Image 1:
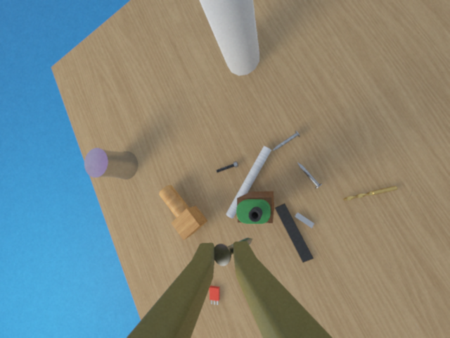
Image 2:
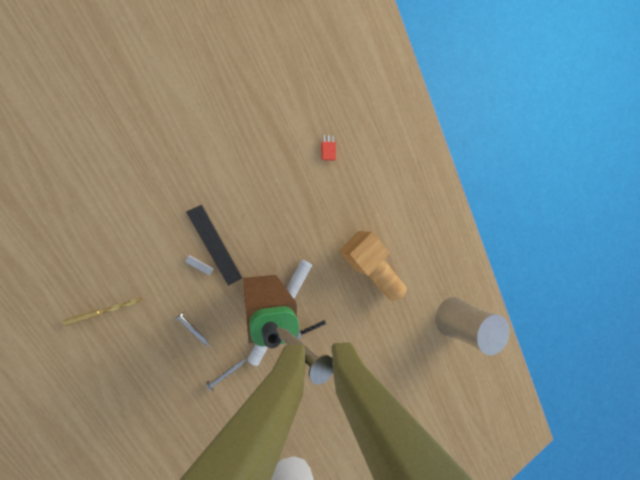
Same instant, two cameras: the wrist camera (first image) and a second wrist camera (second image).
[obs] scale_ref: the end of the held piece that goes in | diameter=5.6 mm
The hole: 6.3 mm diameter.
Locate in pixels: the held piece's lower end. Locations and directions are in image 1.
(252, 239)
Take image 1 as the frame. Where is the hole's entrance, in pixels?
(254, 215)
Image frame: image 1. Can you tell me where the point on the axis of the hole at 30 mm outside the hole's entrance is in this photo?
(250, 222)
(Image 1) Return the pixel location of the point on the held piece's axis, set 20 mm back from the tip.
(240, 244)
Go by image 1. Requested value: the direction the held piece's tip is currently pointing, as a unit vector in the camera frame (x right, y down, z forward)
[0.52, 0.11, 0.85]
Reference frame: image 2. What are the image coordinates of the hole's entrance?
(273, 339)
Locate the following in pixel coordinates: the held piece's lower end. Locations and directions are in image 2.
(277, 328)
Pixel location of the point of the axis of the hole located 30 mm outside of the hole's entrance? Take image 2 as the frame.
(280, 363)
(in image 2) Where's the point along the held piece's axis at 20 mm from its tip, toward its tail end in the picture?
(294, 343)
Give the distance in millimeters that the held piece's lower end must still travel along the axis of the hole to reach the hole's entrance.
19.6 mm
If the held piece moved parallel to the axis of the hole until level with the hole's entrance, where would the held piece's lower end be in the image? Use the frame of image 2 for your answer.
(272, 316)
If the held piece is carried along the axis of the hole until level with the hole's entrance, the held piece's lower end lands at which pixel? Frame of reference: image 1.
(254, 232)
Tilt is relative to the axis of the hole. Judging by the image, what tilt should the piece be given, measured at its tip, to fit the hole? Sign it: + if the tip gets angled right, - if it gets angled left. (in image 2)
14°
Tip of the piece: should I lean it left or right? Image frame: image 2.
Right.
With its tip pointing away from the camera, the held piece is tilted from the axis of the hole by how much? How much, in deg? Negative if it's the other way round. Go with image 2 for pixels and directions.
-8
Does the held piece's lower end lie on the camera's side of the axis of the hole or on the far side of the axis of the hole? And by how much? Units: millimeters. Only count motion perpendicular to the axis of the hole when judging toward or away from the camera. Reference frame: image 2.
14.2 mm to the camera's side
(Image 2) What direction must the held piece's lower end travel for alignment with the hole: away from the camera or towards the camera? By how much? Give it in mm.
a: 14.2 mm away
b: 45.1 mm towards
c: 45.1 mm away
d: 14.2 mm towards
a
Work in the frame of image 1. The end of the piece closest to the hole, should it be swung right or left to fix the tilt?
It should be swung left.
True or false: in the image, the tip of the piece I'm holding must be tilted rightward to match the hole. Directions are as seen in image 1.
False
